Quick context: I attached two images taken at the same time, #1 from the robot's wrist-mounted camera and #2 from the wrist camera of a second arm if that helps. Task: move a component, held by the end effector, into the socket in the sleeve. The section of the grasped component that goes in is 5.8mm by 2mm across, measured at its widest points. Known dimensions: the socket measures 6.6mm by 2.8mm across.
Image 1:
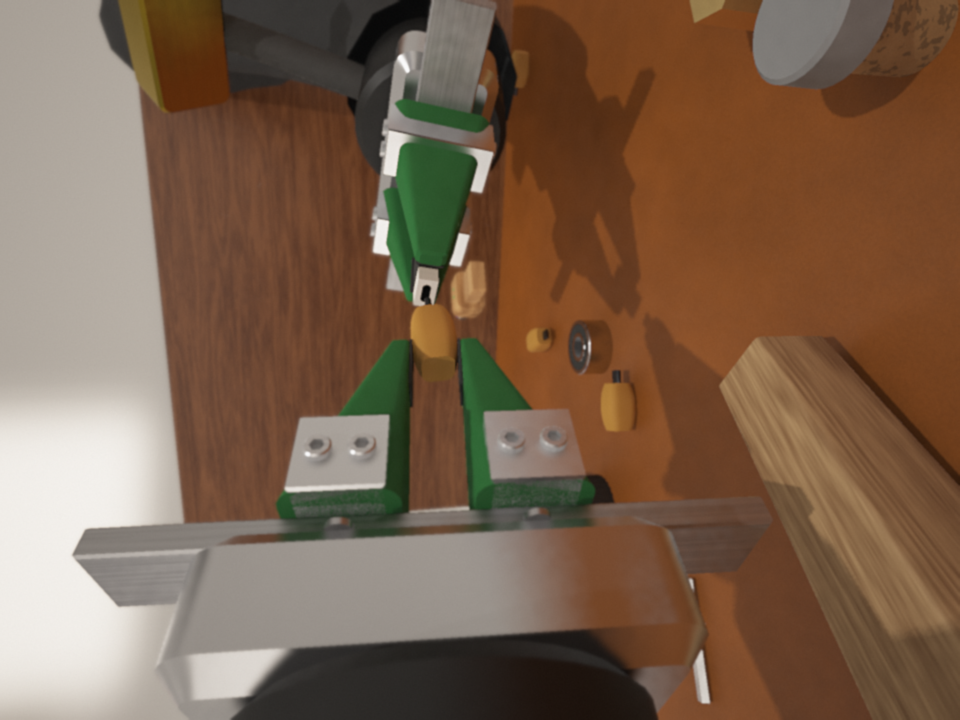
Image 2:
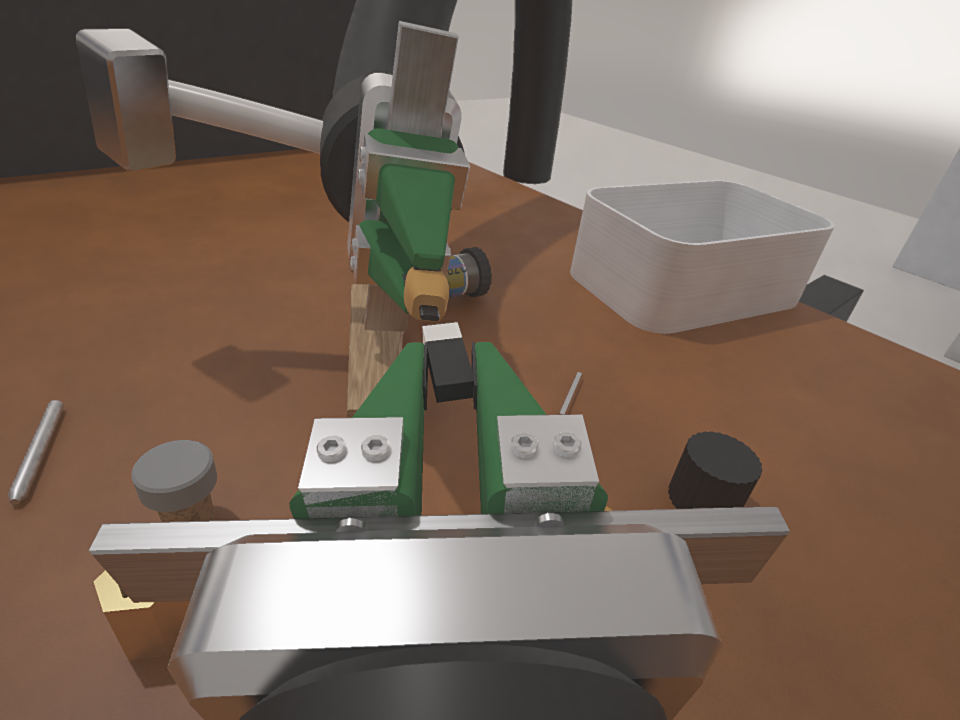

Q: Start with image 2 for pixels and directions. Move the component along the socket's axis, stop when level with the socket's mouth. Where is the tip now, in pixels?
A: (434, 334)

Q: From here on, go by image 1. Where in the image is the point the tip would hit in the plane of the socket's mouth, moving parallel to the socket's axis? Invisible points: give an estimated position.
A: (427, 289)

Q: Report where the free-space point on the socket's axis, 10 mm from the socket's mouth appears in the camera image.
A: (425, 313)

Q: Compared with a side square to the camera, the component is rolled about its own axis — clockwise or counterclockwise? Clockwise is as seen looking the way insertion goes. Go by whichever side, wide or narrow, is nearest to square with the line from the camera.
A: clockwise

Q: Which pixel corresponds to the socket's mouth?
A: (425, 293)

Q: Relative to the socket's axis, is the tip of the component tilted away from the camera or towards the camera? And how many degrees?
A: towards, 5°

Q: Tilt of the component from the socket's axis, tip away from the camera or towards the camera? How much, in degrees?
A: towards, 5°

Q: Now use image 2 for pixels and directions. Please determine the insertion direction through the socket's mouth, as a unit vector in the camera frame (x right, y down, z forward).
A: [0.22, 0.66, -0.72]

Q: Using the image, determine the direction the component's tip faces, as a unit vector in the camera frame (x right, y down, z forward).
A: [0.15, 0.57, -0.81]

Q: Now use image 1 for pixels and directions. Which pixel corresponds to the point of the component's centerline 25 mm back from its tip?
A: (438, 367)

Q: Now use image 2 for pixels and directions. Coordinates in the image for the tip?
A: (430, 317)

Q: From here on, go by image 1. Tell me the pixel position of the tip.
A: (427, 304)

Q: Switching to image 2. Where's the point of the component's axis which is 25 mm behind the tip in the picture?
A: (424, 278)

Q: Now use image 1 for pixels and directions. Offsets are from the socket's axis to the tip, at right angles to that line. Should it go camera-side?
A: No.

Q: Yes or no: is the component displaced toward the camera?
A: Yes

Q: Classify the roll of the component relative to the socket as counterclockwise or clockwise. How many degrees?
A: counterclockwise, 11°

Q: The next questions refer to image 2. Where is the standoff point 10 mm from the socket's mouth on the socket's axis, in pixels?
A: (434, 311)

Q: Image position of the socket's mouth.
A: (440, 332)

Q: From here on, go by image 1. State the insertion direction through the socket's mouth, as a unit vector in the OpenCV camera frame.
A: [-0.08, -0.67, 0.74]

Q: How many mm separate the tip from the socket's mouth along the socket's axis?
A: 7.8 mm

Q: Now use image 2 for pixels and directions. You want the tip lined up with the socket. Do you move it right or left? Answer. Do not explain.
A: right

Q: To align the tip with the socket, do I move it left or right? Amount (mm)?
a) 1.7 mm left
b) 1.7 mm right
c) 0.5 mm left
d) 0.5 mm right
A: b
